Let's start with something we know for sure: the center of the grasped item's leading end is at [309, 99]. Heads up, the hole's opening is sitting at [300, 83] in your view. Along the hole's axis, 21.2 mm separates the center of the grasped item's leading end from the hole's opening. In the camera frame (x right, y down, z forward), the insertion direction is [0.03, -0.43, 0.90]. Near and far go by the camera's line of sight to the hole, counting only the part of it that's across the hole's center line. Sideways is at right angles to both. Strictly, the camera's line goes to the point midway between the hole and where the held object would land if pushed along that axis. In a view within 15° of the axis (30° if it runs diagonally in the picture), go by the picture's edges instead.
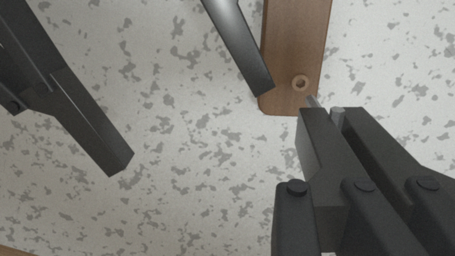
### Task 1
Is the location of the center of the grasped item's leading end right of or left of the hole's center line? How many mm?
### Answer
0.0 mm
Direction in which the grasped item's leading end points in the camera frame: [-0.03, -0.50, 0.86]
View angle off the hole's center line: 21 degrees
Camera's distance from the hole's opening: 16.2 cm
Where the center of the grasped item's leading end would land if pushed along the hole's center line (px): [300, 83]
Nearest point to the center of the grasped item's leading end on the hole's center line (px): [309, 99]
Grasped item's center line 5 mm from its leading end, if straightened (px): [312, 103]
